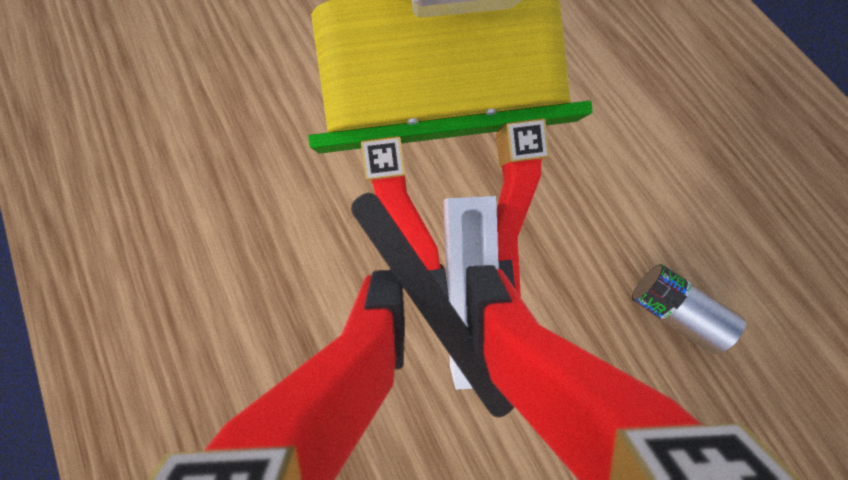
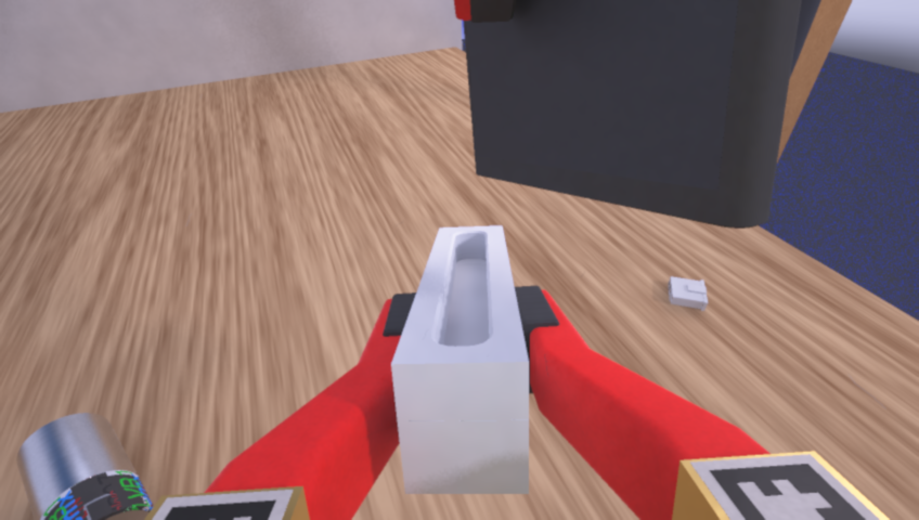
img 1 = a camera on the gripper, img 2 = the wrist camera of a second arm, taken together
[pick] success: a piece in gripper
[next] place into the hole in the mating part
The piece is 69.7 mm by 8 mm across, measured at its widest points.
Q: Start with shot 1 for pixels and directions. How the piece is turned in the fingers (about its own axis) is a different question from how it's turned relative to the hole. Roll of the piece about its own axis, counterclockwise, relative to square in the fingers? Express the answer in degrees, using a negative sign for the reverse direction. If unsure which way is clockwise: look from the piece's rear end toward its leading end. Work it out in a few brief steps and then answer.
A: Across its leading end, its midline runs from [413, 290] to [430, 278]
Square in the fingers, that would run from [411, 284] to [432, 283]
So it's rolled about 32° counterclockwise
So: +32

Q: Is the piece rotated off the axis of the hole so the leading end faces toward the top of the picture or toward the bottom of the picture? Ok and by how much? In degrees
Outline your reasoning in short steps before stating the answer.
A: Leading end at [421, 284]
30 mm back along its center line: [429, 297]
If it were straight, that would be at [424, 302]
The difference has a component of 5.0 px toward the top of the picture
At about 3.28 px/mm, that's 5.0 / 3.28 = 1.5 mm
Its rear end leans asin(1.5 / 30) = 3° that way, so its leading end points toward the bottom of the picture
So: Down, 3°

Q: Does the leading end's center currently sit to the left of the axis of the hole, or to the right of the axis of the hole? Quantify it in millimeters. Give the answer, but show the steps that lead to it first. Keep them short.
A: Leading end at [421, 284], hole at [475, 294]
Gap along the axis ≈ 19.3 mm
Pushed straight in, it lands at [420, 276]
Its miss has a component of 55.2 px left
Scale that way ≈ 2.36 px/mm
Offset = 55.2 / 2.36 = 23.4 mm
So: Left, 23.4 mm

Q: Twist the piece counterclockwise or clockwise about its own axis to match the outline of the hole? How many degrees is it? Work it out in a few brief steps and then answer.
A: Across its leading end, its midline runs from [413, 290] to [430, 278]
Matched to the hole, that would run from [411, 284] to [432, 283]
So it's rolled about 32° counterclockwise
So: Clockwise, 32°

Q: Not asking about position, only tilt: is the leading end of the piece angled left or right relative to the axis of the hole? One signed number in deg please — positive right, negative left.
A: -3

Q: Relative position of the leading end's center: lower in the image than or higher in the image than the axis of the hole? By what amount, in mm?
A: Higher, 7.8 mm

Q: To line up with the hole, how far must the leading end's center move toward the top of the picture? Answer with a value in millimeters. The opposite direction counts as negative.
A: -7.8
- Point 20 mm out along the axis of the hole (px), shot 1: [484, 304]
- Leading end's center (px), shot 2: [577, 190]
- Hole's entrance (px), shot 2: [467, 269]
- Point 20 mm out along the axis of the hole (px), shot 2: [463, 184]
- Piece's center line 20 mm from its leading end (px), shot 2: [576, 82]
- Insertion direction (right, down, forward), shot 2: [0.05, 0.95, 0.30]
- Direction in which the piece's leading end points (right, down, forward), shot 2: [0.10, 0.93, 0.35]
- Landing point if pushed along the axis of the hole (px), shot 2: [574, 280]

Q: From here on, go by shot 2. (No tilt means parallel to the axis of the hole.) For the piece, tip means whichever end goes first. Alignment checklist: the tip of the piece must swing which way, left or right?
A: left

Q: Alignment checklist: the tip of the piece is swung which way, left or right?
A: right
